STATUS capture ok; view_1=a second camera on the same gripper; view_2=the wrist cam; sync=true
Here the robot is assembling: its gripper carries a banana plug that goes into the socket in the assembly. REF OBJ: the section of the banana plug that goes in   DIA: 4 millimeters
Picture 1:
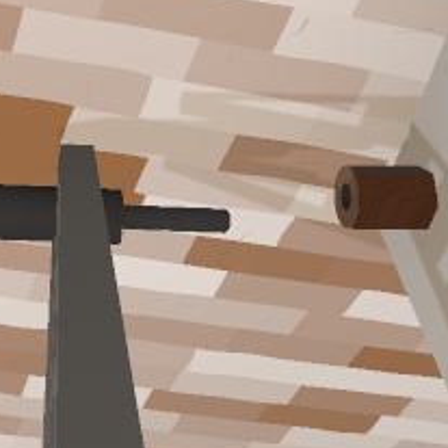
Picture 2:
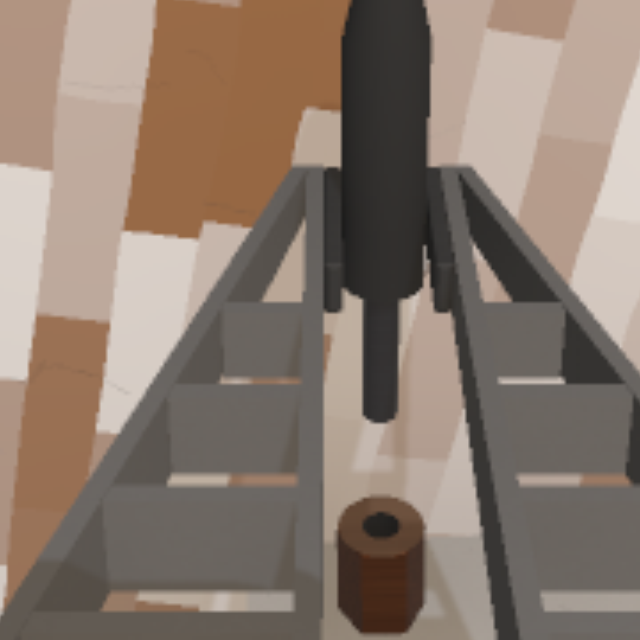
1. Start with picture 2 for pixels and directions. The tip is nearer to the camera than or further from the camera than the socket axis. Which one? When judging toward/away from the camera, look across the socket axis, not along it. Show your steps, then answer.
Picture 2: tip at (379, 416), socket at (381, 525)
Picture 1: tip at (228, 221), socket at (346, 196)
Let g be the gap along the axis, d the offset away from picture 2's camera, and s the offset to the right in picture 2
s ≈ -0.2 mm
In picture 2 it looks 11.9 mm out along the axis: 0.74 g + 0.68 d = 11.9
In picture 1 it looks 4.1 mm across the axis (down is positive): -0.77 d - 0.64 s = 4.1
Solving: g = 20.8 mm, d = -5.2 mm
So: Nearer
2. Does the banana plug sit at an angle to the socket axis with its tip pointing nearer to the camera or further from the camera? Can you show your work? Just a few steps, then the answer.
Tip at (379, 416)
30 mm back along its center line: (384, 181)
If it were straight, that would be at (379, 185)
The difference has a component of 4.3 px further from the camera
At about 4.68 px/mm, that's 4.3 / 4.68 = 0.9 mm
Its rear end leans asin(0.9 / 30) = 2° that way, so its tip points nearer to the camera
So: Nearer
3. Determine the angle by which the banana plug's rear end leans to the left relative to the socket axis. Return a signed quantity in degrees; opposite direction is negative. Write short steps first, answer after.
Tip at (379, 416)
30 mm back along its center line: (384, 181)
If it were straight, that would be at (379, 185)
The difference has a component of 5.1 px to the right
At about 9.6 px/mm, that's 5.1 / 9.6 = 0.5 mm
Its rear end leans asin(0.5 / 30) = 1° that way, so its tip points to the left
So: -1
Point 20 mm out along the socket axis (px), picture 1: (229, 196)
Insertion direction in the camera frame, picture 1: [1.00, 0.01, 0.03]
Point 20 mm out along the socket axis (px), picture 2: (380, 394)
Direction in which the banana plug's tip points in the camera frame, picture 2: [0.00, 0.91, 0.42]
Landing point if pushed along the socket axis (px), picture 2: (380, 556)
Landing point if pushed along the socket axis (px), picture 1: (354, 221)
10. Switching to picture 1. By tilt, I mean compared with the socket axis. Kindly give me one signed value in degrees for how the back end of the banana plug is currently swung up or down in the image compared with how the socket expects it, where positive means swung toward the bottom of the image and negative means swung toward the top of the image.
-2°
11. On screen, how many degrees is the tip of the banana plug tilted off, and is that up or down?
2°, down
